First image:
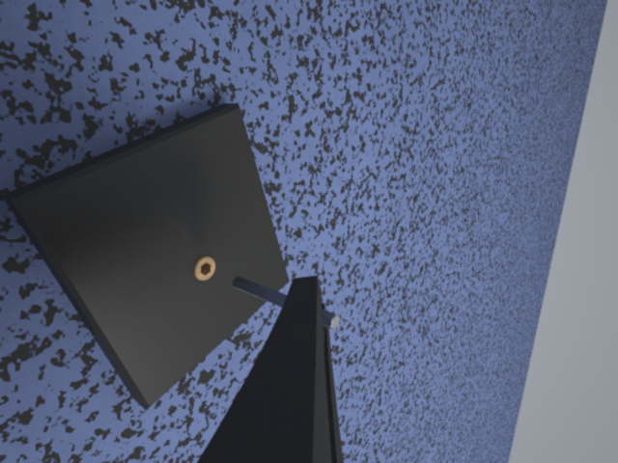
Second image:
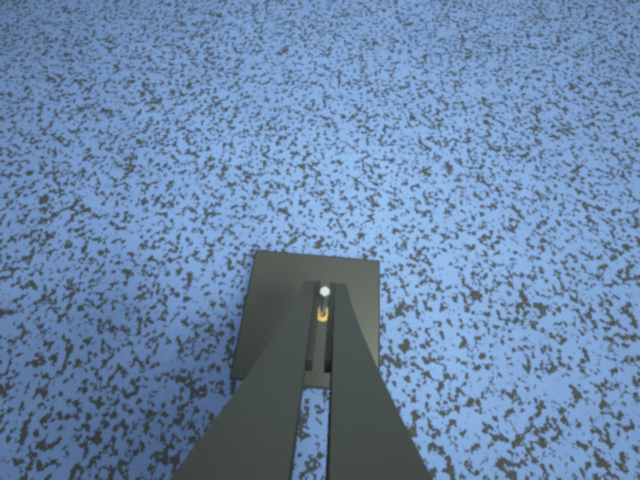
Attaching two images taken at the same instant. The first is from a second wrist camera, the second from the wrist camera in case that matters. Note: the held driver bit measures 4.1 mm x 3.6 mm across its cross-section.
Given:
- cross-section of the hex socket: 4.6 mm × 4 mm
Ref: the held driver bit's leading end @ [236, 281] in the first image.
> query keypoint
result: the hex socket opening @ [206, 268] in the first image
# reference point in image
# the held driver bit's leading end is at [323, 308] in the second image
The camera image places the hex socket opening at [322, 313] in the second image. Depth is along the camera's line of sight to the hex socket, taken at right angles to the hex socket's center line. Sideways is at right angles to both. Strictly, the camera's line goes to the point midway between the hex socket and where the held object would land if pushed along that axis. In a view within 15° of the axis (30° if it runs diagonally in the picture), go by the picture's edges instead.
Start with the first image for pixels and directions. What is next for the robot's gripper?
It's lined up and straight, so guide it straight in.
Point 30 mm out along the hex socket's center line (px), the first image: [266, 293]
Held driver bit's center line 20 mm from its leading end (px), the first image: [282, 300]
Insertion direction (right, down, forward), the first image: [-0.76, -0.18, 0.63]
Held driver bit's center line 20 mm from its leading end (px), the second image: [323, 301]
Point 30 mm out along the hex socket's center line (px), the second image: [323, 303]
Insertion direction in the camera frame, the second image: [0.00, 0.41, 0.91]
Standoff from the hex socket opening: 16.3 mm
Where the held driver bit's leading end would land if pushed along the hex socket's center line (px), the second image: [322, 313]
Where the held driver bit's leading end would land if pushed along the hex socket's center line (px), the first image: [205, 269]
